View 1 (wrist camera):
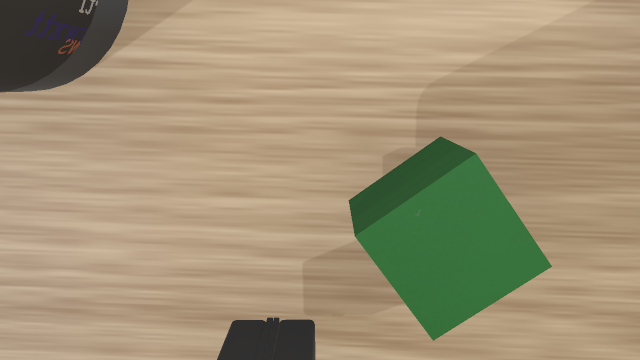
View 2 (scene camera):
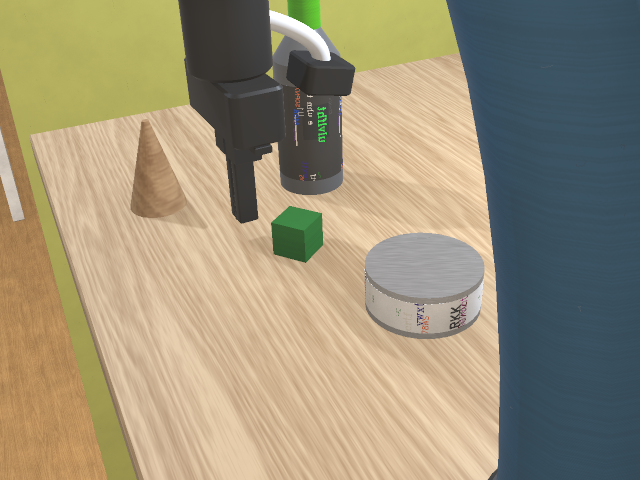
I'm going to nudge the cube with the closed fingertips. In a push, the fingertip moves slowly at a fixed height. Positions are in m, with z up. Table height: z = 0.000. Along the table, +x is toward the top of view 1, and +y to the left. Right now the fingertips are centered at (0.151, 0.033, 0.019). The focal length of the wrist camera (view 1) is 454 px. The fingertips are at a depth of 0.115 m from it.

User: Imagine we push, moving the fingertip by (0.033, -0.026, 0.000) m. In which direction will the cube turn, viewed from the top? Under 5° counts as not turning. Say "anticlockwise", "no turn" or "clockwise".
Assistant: clockwise

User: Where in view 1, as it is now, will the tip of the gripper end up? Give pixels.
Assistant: (379, 222)

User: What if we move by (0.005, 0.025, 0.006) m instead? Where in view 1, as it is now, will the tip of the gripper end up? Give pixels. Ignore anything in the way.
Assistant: (164, 343)
